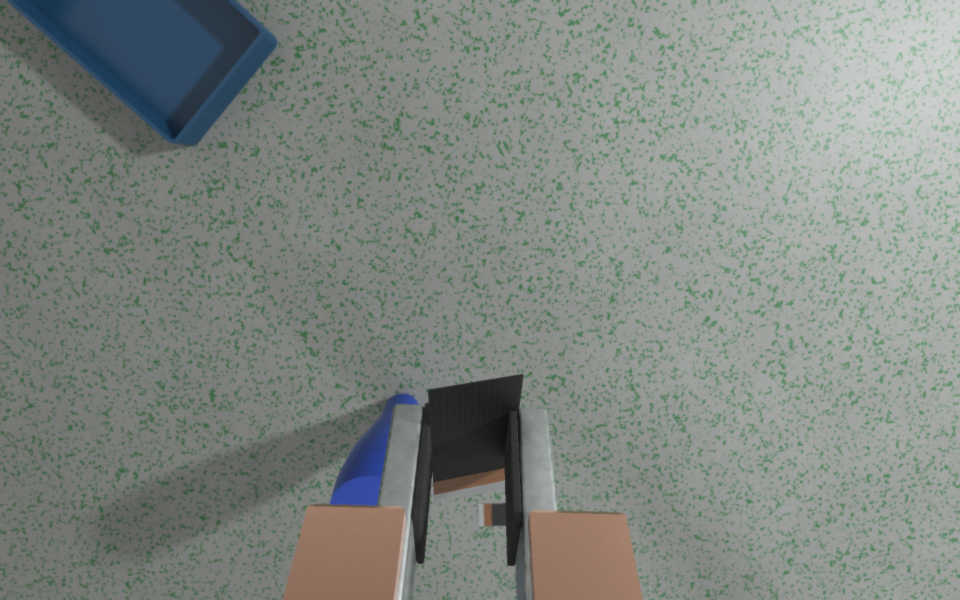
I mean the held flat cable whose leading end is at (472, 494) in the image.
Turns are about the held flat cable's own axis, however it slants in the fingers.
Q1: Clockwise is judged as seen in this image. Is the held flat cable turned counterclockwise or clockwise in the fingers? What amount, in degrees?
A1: 14° counterclockwise
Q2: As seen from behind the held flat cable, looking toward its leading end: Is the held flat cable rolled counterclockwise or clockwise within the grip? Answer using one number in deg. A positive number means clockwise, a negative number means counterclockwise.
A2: -14
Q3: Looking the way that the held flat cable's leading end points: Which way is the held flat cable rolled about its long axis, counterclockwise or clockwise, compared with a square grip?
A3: Counterclockwise
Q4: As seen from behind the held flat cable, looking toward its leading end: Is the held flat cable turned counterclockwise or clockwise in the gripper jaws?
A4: Counterclockwise
